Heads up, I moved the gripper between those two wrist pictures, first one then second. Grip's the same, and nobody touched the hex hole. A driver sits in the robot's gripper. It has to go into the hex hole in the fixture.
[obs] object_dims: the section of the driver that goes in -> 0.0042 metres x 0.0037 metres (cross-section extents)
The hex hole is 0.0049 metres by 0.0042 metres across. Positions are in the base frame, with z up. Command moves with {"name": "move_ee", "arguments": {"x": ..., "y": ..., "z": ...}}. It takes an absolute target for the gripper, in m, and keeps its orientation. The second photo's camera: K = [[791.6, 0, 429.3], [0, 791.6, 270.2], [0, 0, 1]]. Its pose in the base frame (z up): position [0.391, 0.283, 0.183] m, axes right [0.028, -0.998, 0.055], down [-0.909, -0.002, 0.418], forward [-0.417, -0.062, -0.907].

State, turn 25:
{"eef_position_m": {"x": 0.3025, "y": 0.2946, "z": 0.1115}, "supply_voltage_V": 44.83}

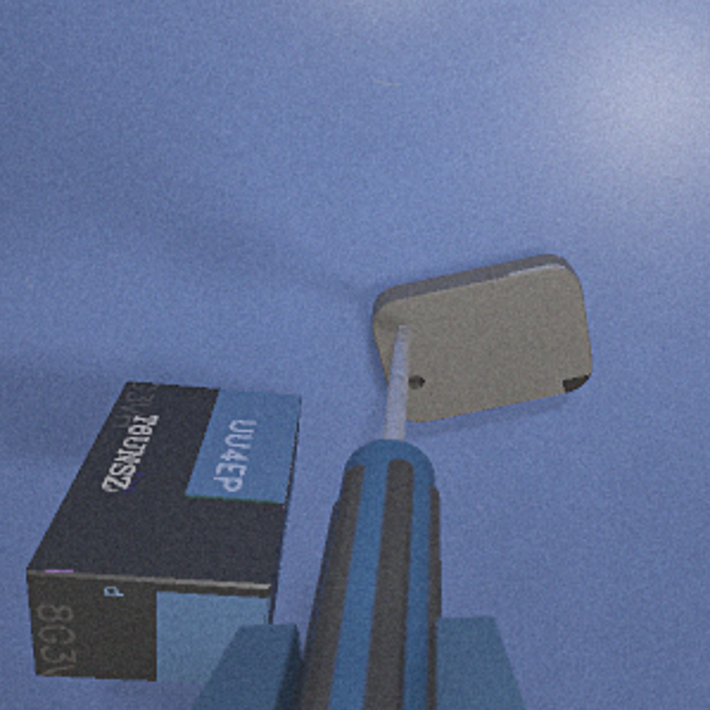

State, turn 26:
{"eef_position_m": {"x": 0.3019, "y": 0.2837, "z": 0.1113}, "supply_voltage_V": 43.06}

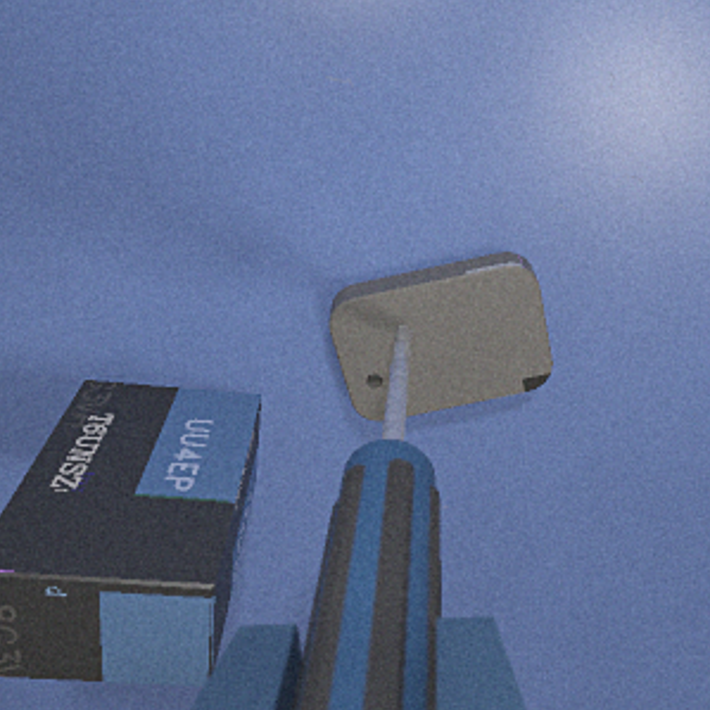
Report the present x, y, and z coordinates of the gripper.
{"x": 0.3019, "y": 0.2837, "z": 0.1113}

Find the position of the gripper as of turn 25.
{"x": 0.3025, "y": 0.2946, "z": 0.1115}

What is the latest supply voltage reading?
43.06 V
